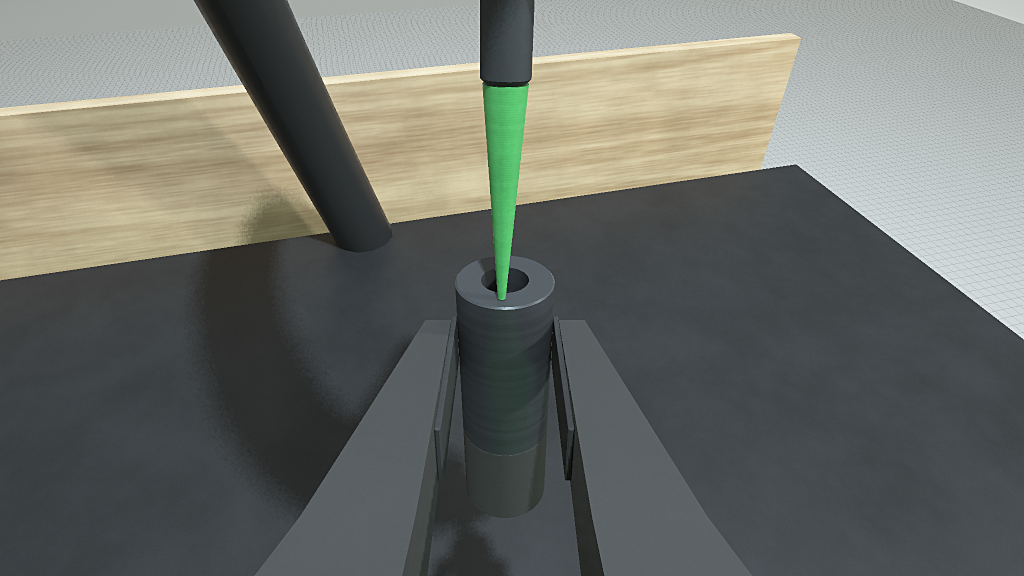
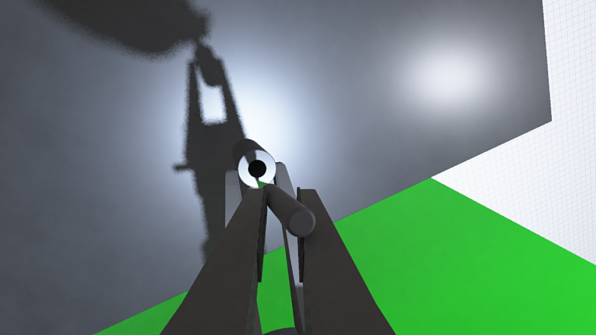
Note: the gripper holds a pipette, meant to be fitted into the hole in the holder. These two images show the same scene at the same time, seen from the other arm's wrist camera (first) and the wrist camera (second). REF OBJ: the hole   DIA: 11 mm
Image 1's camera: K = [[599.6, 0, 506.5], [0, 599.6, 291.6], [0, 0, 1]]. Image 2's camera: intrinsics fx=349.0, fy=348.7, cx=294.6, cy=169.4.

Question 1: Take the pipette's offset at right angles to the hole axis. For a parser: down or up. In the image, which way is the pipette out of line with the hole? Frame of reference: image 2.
down
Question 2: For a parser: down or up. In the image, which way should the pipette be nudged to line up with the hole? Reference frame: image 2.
up
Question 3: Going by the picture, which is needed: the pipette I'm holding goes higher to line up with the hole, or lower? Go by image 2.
higher
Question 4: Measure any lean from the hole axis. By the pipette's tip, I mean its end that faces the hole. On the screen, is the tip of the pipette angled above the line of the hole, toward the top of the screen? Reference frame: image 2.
No
